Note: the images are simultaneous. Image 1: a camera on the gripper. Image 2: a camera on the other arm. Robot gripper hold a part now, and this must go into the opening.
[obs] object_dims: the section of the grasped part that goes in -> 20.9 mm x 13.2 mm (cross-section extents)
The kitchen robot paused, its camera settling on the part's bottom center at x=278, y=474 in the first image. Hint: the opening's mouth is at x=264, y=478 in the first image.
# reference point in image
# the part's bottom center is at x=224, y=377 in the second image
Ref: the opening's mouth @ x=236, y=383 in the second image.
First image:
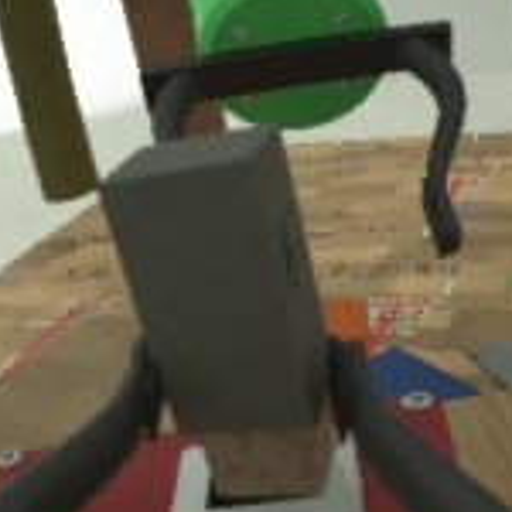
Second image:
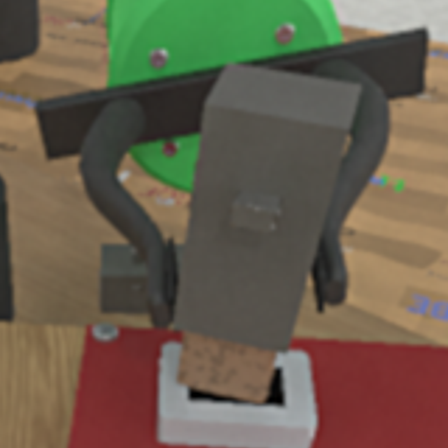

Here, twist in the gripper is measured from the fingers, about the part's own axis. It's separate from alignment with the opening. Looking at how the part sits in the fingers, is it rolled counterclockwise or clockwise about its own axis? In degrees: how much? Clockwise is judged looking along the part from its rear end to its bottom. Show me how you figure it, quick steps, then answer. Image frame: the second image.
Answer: Across its bottom, its midline runs from x=184, y=368 to x=266, y=387
Square in the fingers, that would run from x=183, y=374 to x=266, y=380
So it's rolled about 14° clockwise
=> clockwise, 14°
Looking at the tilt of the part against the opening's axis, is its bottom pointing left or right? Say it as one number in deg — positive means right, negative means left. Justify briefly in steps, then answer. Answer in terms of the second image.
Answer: Bottom at x=224, y=377
50 mm back along its center line: x=268, y=173
If it were straight, that would be at x=259, y=172
The difference has a component of 9.3 px right
At about 5.26 px/mm, that's 9.3 / 5.26 = 1.8 mm
Its rear end leans asin(1.8 / 50) = 2° that way, so its bottom points left
=> -2
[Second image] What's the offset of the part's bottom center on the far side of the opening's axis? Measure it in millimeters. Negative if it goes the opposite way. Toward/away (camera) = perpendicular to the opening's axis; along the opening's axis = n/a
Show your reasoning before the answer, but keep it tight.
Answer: The second image: bottom at x=224, y=377, opening at x=236, y=383
The first image: bottom at x=278, y=474, opening at x=264, y=478
Let g be the gap along the axis, d the offset away from the second image's camera, and s the offset to the right in the second image
s ≈ -2.9 mm
In the second image it looks 0.9 mm out along the axis: 0.78 g + 0.62 d + 0.01 s = 0.9
In the first image it looks 0.2 mm out along the axis: 0.8 g - 0.58 d + 0.17 s = 0.2
Solving: g = 1.0 mm, d = 0.2 mm
=> 0.2
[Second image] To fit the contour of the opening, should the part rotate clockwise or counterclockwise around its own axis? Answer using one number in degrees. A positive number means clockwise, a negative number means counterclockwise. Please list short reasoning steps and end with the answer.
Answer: Across its bottom, its midline runs from x=184, y=368 to x=266, y=387
Matched to the opening, that would run from x=183, y=373 to x=266, y=381
So it's rolled about 13° clockwise
=> -13
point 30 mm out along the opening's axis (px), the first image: x=233, y=345
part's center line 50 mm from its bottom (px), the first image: x=212, y=235
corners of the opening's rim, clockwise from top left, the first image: x=213, y=464, x=318, y=450, x=321, y=493, x=208, y=508
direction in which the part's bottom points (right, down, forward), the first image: [0.26, 0.86, 0.44]
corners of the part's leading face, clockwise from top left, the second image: x=190, y=352, x=270, y=371, x=261, y=403, x=177, y=384
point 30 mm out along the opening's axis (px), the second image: x=256, y=271
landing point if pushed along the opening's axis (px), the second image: x=224, y=381
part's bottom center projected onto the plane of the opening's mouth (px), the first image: x=279, y=478
